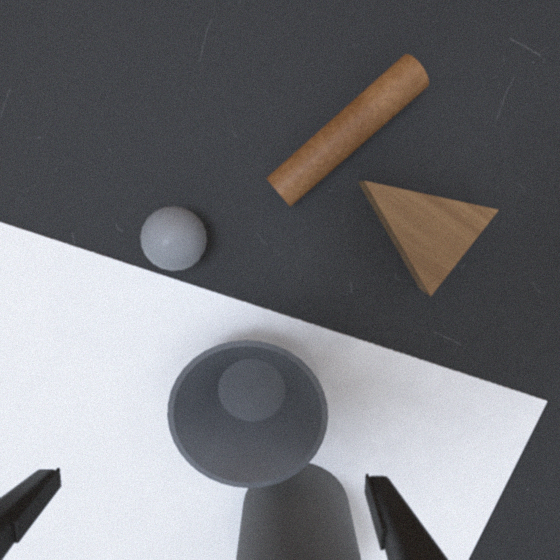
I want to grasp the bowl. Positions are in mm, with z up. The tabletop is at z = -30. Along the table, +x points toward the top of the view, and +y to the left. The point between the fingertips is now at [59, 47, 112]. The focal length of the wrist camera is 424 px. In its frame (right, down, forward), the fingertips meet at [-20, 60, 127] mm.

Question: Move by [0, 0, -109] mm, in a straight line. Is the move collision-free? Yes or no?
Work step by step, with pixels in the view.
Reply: Path of the gripper's tip: [212, 479] to [244, 349]
Height above the table: 142 mm to 33 mm
Nothing is in the way.
Answer: Yes

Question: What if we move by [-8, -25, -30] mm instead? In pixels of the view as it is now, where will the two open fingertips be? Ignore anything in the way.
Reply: [171, 445] and [416, 450]

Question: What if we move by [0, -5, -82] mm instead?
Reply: [157, 367] and [343, 371]

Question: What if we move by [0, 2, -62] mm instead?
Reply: [128, 385] and [333, 389]

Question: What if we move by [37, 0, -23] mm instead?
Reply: [85, 333] and [355, 339]

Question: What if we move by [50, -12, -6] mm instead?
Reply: [95, 310] and [407, 316]

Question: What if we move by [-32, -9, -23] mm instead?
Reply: [127, 514] and [375, 519]
